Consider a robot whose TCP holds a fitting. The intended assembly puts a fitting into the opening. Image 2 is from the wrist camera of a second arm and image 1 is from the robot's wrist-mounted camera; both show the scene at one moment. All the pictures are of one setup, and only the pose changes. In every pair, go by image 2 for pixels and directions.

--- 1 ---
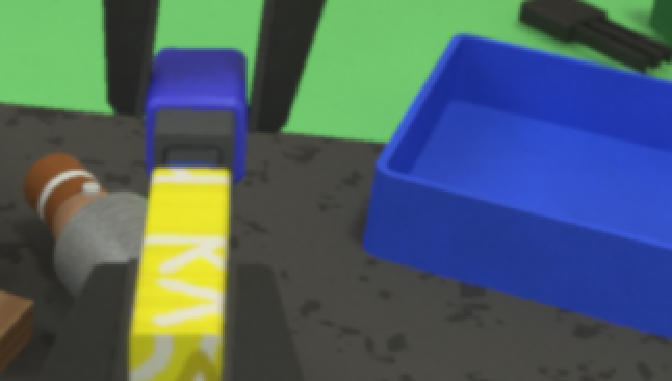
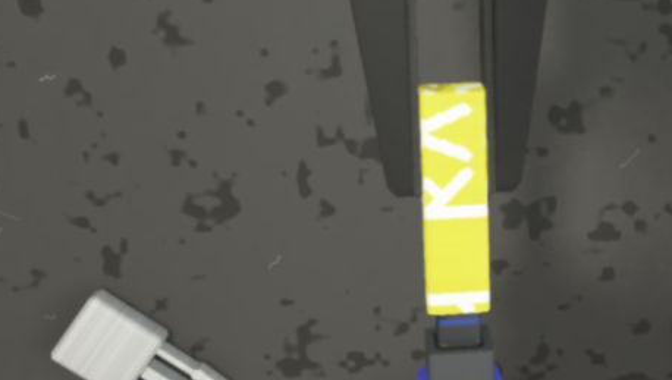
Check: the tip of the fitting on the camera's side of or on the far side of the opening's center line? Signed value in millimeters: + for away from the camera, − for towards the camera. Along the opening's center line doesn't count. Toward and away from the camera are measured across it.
0.0

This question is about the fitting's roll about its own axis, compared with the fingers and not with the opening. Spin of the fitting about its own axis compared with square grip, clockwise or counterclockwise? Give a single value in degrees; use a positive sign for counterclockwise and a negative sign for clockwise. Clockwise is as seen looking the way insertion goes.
0

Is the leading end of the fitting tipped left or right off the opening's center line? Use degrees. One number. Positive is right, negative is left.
0

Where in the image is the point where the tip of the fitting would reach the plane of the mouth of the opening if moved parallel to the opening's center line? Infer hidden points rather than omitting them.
(458, 339)

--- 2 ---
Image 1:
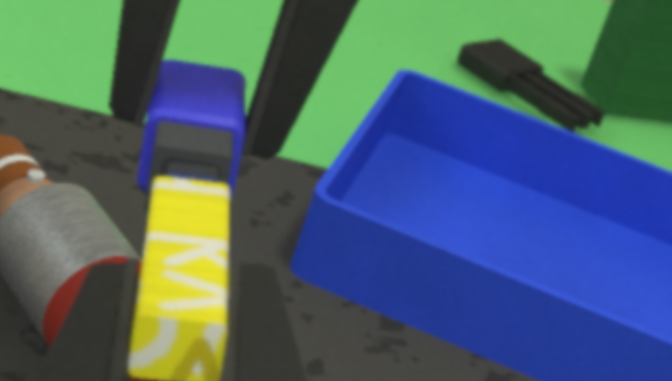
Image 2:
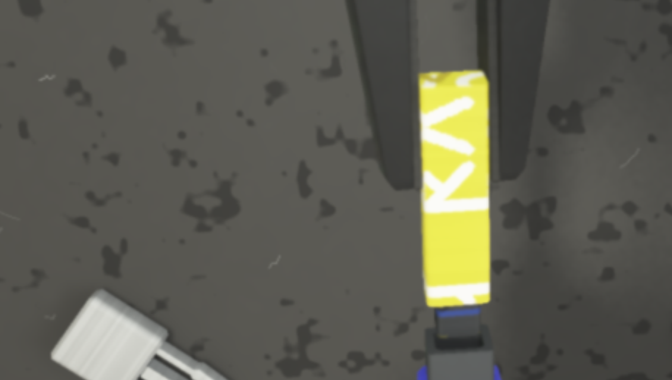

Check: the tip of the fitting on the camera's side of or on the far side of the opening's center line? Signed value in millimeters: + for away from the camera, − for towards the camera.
-1.4

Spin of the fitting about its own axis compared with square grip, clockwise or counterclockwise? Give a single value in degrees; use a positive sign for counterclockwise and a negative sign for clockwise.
-7

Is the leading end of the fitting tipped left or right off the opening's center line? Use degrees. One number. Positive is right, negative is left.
0

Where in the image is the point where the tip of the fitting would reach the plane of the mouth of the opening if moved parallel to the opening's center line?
(457, 342)

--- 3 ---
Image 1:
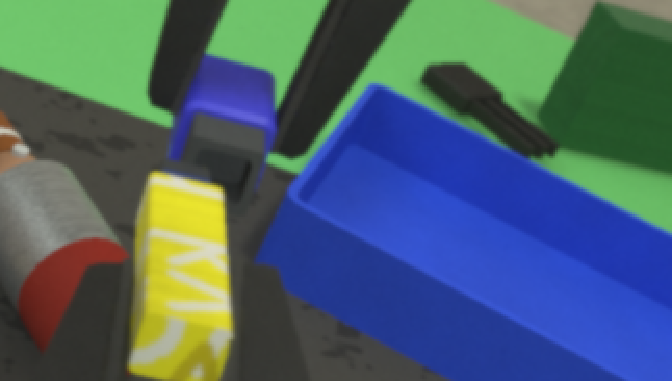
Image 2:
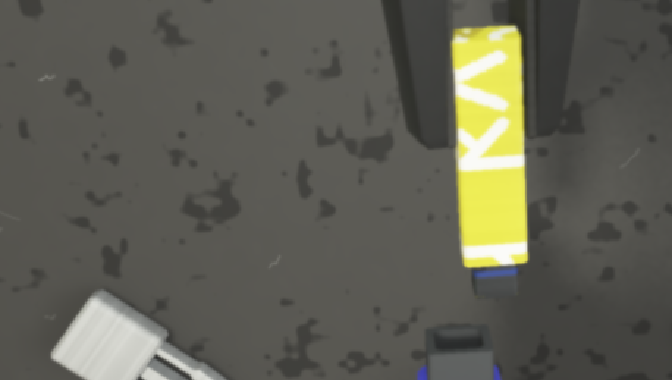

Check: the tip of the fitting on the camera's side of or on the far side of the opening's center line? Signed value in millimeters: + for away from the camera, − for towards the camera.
-2.2

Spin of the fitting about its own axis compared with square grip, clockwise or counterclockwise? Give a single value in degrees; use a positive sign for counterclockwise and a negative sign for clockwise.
-16

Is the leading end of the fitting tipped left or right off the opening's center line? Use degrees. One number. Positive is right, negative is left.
+1

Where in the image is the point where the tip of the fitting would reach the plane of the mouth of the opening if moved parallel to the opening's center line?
(496, 343)

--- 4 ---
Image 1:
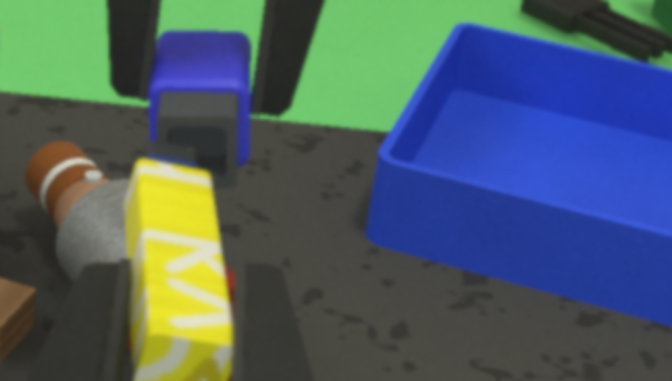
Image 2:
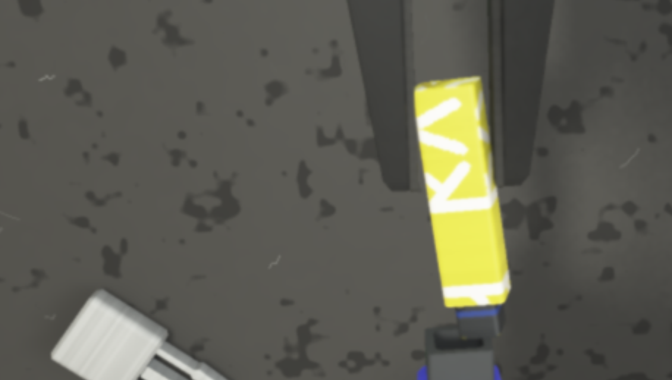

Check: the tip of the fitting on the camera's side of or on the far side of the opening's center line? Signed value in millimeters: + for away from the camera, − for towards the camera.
+1.9

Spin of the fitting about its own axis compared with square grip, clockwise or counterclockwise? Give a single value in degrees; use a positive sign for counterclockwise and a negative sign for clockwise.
-16

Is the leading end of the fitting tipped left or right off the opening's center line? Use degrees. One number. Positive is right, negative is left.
+7

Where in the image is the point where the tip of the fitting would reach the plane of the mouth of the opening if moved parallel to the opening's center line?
(483, 333)

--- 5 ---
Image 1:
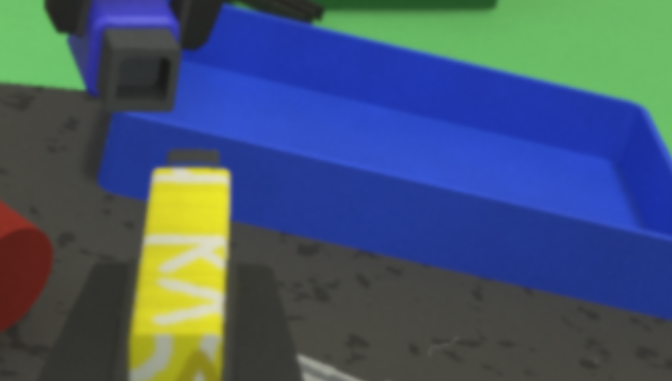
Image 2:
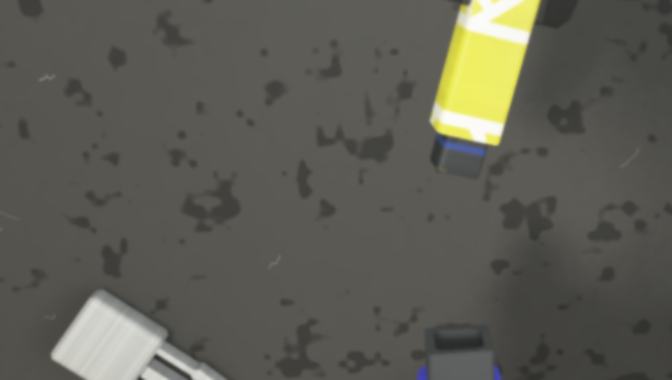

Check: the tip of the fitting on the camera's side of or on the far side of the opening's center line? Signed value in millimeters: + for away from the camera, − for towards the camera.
-1.4

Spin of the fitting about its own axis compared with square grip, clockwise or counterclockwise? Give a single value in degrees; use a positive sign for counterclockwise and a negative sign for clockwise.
0

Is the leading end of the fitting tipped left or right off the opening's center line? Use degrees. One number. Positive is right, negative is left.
-17

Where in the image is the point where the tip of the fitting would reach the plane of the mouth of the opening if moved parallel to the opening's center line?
(458, 342)

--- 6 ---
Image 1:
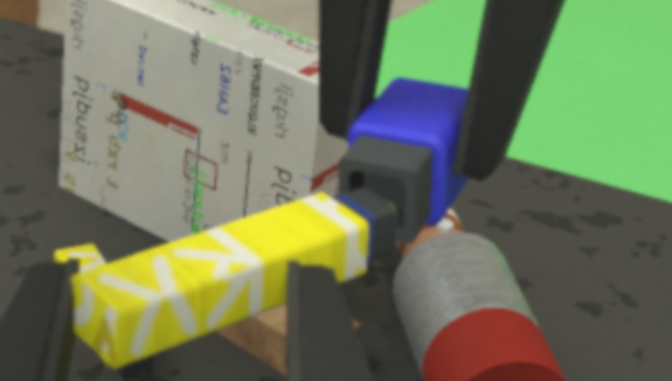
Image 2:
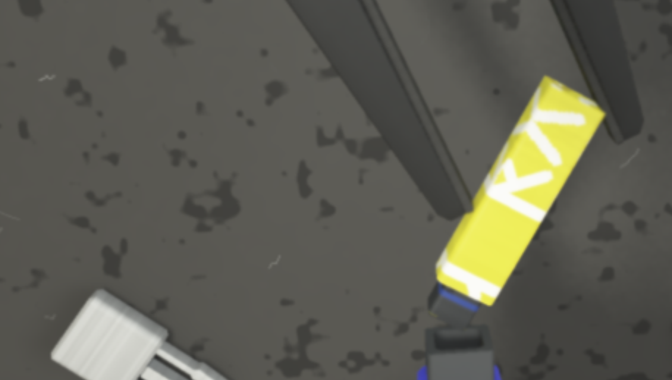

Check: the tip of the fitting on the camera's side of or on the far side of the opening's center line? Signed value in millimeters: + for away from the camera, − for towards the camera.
-0.1

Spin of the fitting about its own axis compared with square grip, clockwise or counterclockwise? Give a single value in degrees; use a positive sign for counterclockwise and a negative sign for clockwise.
-2

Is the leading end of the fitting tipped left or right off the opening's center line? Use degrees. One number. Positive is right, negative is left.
-30

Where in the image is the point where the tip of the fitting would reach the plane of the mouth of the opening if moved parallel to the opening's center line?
(446, 339)
